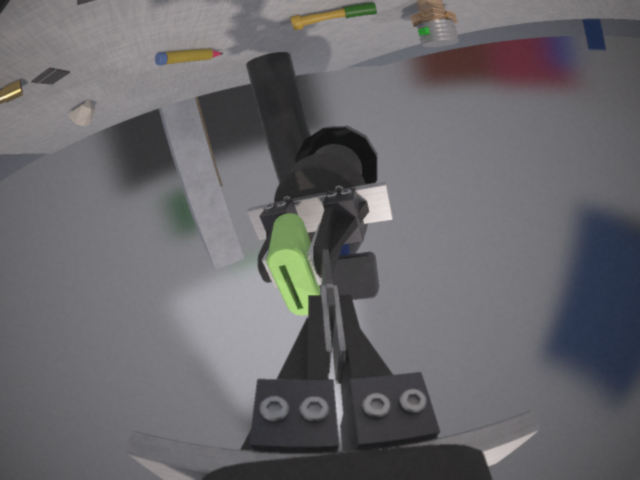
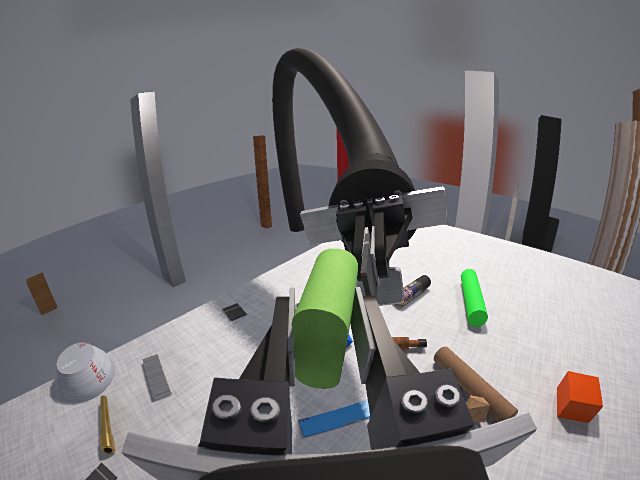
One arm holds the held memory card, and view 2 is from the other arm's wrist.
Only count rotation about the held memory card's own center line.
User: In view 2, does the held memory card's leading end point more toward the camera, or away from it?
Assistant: Toward
